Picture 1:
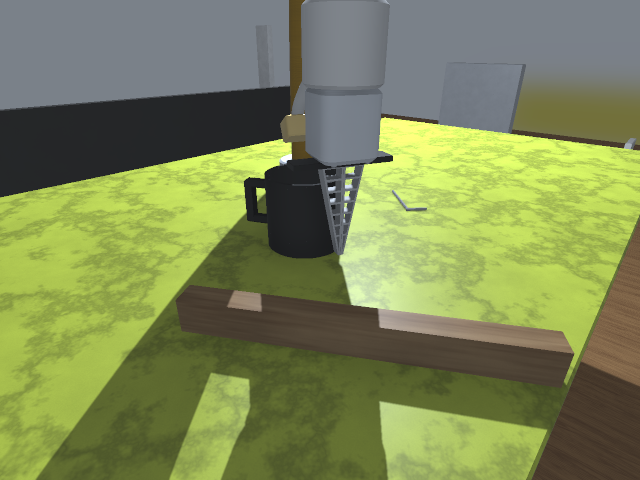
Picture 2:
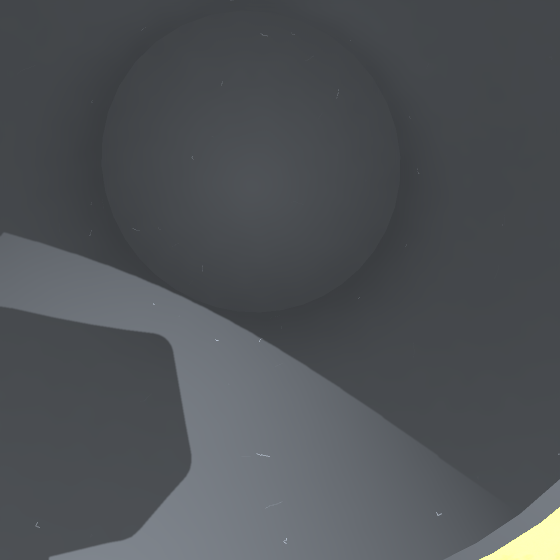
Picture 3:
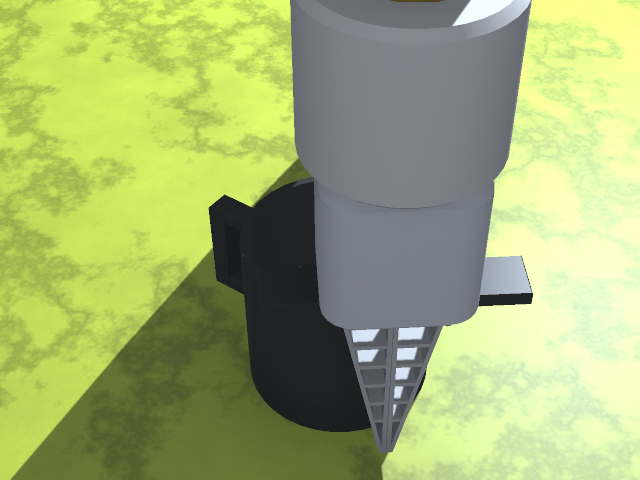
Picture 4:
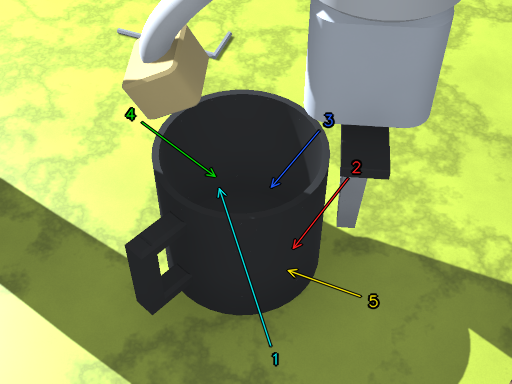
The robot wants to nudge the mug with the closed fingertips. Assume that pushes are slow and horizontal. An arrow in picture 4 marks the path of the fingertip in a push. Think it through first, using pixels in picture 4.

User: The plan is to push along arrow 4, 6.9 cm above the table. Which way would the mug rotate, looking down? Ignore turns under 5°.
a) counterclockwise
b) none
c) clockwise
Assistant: Center of mass: [234, 217]
Path: [142, 122] to [215, 176]
Looking along the push, its line passes 0.7 cm right of the center of mass.
Pushing on the right turns it counterclockwise.
Answer: a
